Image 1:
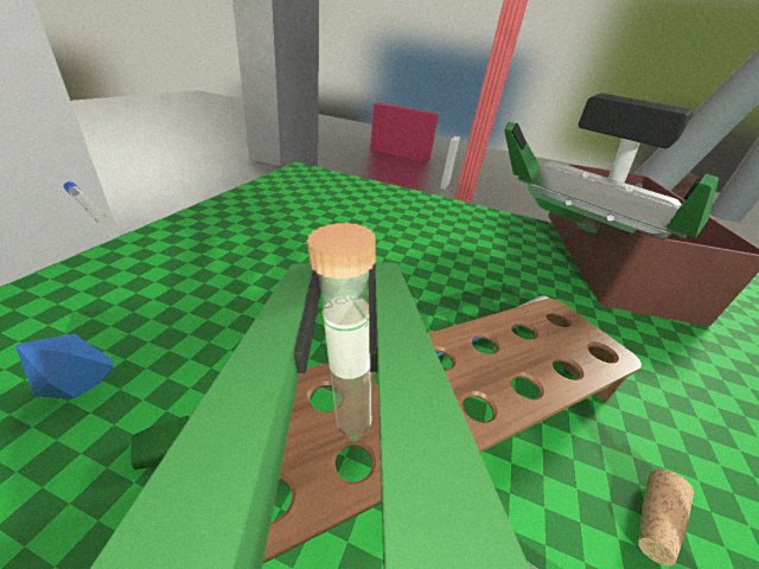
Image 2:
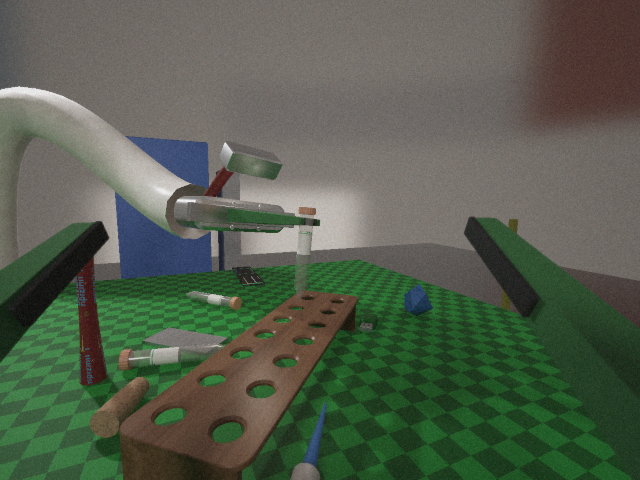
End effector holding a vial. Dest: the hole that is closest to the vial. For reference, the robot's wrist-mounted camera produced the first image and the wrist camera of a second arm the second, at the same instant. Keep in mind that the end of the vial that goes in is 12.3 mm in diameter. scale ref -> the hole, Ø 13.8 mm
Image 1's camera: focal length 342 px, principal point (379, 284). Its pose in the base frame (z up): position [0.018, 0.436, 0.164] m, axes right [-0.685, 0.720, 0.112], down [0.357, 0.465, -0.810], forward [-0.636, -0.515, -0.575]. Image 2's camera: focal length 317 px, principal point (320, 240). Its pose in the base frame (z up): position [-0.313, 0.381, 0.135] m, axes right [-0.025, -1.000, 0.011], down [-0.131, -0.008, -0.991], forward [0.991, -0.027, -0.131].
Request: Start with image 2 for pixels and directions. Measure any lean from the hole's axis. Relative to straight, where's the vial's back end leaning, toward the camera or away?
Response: It's leaning away from the camera.

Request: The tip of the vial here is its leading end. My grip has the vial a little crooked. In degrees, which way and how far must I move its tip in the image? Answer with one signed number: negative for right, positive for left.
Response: -5°

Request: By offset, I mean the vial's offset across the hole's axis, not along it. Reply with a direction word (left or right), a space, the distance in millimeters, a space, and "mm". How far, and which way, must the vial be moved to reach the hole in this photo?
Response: left 3 mm

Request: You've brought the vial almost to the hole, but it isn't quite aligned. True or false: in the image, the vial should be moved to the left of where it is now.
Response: True

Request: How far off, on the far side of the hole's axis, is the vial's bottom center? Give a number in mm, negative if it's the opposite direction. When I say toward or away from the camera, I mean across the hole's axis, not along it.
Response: -3
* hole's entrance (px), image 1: (353, 460)
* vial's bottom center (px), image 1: (355, 437)
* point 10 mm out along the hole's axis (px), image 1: (355, 446)
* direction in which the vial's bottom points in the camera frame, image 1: [0.00, 0.81, 0.58]
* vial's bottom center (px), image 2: (299, 298)
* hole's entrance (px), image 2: (296, 307)
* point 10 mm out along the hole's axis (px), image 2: (296, 296)
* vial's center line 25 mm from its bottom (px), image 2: (302, 271)
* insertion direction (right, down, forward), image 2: [-0.01, 0.99, 0.13]
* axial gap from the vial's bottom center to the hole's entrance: 9 mm
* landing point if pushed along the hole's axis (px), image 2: (299, 308)
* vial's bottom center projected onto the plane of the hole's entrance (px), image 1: (353, 449)
